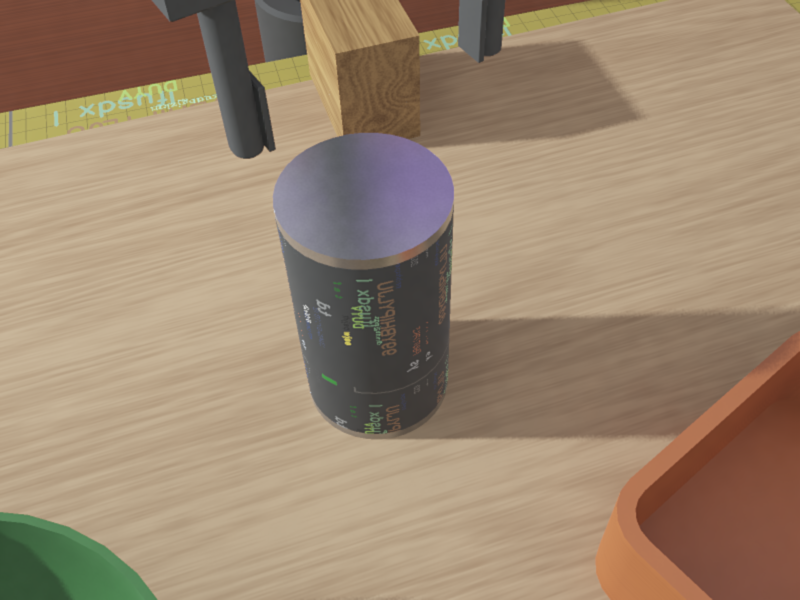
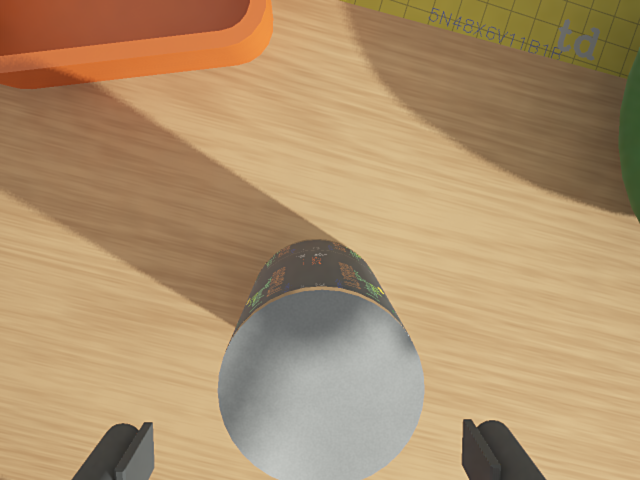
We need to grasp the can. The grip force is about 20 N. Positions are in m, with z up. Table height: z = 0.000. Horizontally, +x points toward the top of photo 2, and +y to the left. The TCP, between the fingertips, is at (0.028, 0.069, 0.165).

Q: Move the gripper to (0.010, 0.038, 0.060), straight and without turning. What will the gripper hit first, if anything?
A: The can

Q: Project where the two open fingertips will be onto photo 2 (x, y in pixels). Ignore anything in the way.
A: (292, 367) and (471, 366)

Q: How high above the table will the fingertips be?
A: 0.060 m
